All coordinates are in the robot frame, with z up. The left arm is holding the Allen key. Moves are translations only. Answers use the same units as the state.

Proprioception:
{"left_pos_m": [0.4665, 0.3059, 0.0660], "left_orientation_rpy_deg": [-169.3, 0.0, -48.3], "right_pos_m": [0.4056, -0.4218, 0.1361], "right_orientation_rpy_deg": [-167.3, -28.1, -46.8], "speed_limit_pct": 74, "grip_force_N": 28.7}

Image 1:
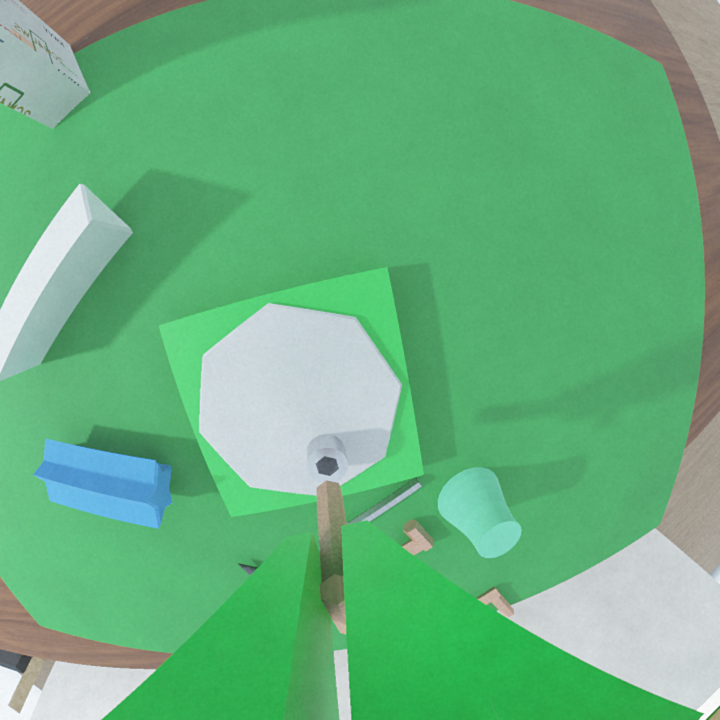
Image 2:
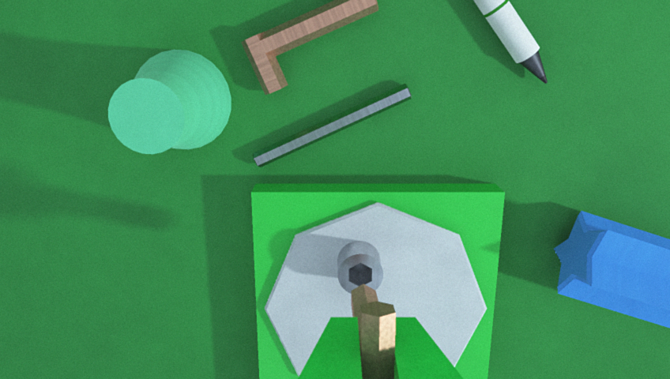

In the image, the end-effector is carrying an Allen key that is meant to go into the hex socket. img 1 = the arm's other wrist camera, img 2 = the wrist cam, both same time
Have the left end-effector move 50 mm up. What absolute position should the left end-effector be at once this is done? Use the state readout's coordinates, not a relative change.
[0.4665, 0.3059, 0.1160]
